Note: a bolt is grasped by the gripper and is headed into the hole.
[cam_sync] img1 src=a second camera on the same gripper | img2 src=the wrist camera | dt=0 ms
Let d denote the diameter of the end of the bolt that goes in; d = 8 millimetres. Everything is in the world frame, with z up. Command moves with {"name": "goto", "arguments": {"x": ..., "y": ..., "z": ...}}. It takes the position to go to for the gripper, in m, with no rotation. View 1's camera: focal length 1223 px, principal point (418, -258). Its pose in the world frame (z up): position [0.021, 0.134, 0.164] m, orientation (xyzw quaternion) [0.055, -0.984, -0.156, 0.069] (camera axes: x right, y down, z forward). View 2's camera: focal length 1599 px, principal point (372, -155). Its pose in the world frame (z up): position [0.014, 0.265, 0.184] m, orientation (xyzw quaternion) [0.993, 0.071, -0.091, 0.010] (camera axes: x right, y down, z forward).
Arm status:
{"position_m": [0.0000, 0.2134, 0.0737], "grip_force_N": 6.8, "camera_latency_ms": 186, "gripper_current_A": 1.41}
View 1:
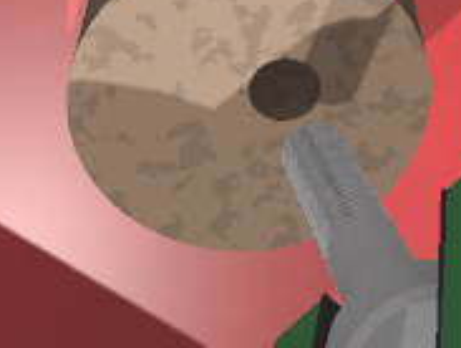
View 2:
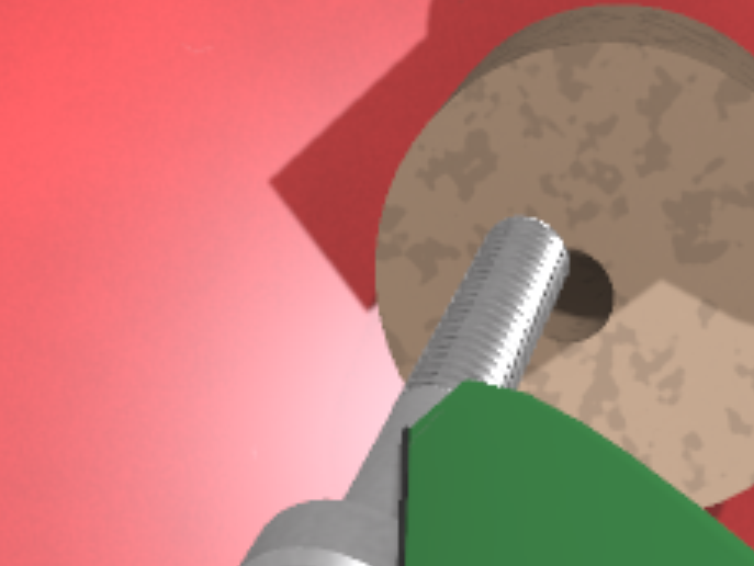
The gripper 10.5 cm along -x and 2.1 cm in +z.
{"name": "goto", "arguments": {"x": -0.1050, "y": 0.2134, "z": 0.0947}}

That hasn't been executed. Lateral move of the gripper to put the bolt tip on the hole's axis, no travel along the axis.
{"name": "goto", "arguments": {"x": 0.0038, "y": 0.2086, "z": 0.0737}}
